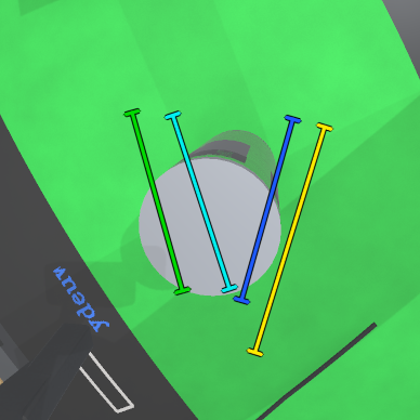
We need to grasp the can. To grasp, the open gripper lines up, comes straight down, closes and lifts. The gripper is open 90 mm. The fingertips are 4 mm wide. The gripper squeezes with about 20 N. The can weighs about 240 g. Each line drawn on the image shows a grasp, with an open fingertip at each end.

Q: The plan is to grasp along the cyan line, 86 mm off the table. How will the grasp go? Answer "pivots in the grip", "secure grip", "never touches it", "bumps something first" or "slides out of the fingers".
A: secure grip
